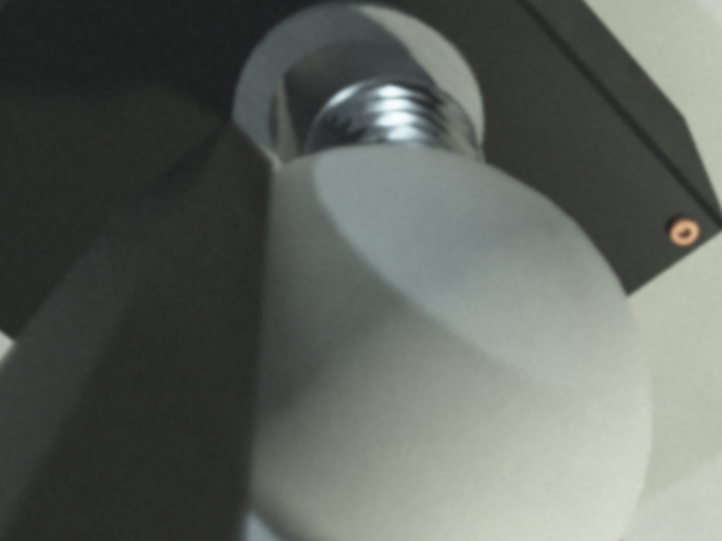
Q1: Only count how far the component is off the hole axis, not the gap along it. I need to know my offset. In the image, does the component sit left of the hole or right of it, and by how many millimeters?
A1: Right of it, 5 mm
